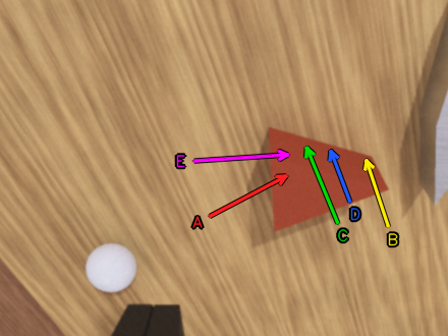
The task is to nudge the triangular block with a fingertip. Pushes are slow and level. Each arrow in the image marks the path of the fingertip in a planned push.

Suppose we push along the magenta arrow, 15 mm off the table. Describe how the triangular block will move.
It slides, and turns clockwise by about 20° (seen from above).
